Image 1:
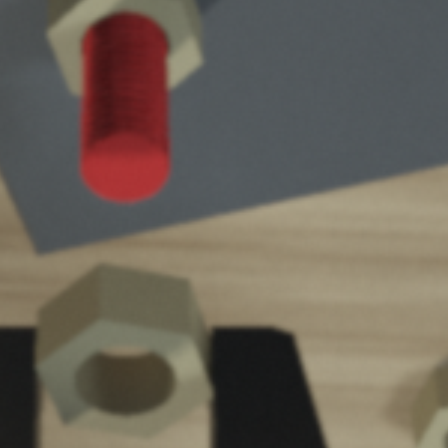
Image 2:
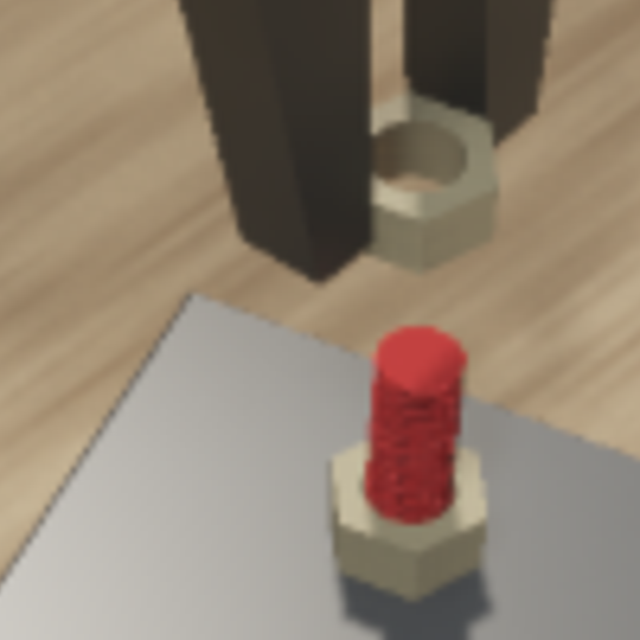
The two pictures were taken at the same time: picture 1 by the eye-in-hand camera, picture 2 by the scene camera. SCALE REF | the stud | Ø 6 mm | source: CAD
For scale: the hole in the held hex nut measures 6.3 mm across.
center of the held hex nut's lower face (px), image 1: [125, 321]
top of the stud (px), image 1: [125, 170]
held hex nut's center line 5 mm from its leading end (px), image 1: [125, 380]
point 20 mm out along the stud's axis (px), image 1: [125, 397]
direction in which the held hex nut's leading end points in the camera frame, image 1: [0.00, -0.77, 0.64]
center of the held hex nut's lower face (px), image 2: [411, 213]
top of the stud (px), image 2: [420, 357]
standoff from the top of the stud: 12.1 mm
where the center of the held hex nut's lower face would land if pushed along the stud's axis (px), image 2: [400, 344]
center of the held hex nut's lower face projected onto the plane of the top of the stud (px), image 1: [125, 189]
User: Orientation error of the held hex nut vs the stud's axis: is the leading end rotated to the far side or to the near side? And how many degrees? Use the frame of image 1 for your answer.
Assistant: 0°
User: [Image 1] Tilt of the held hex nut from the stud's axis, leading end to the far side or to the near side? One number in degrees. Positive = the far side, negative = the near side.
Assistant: 0
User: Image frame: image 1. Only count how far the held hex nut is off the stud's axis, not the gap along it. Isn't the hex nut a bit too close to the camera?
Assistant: No
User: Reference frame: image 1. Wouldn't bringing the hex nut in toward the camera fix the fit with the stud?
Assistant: Yes
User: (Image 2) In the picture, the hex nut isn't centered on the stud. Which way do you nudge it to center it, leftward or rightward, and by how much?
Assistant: Rightward, 1.3 mm
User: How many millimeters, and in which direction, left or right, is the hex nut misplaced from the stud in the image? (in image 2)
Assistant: 1.3 mm, left
